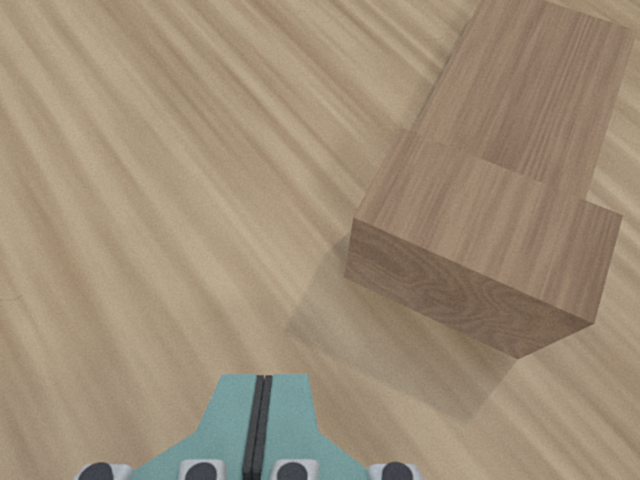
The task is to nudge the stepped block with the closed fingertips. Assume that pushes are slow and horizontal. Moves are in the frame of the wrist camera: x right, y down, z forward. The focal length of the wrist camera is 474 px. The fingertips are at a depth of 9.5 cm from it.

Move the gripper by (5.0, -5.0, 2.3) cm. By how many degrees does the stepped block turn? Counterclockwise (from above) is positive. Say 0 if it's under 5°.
0

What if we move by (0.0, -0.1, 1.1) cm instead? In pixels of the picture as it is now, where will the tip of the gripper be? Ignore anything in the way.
(272, 388)
